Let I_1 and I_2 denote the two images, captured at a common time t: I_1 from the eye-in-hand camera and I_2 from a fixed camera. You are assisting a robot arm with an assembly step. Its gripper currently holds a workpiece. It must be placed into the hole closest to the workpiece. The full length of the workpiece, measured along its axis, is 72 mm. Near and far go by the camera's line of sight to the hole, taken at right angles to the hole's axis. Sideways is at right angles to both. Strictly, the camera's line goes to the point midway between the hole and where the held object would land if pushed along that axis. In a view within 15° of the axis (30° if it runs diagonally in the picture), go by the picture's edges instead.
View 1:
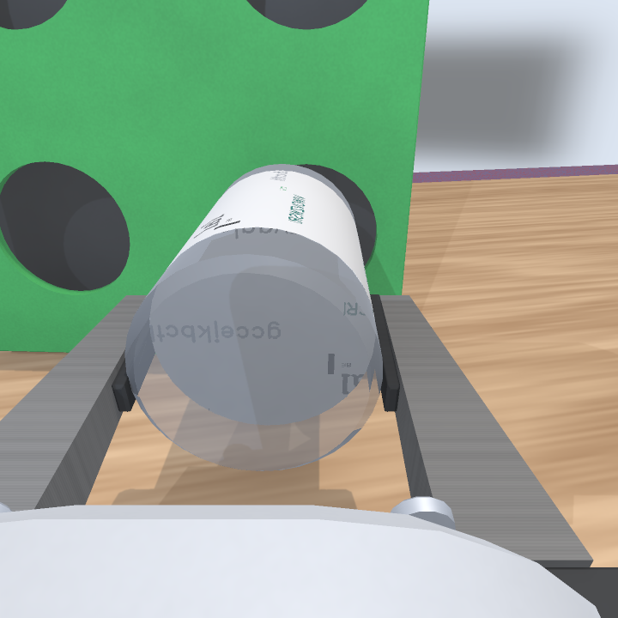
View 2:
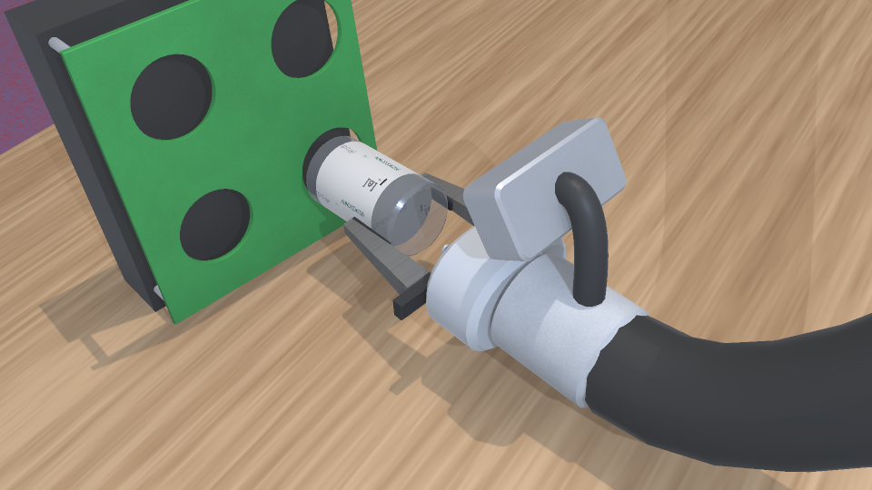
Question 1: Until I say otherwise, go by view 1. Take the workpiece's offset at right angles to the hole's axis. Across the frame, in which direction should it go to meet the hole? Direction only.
right
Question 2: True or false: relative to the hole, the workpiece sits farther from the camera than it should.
False
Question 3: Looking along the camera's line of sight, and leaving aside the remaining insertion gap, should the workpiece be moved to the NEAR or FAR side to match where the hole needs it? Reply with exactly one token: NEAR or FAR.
FAR
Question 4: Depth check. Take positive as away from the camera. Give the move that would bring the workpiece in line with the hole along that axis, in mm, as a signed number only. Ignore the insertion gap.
+1.8
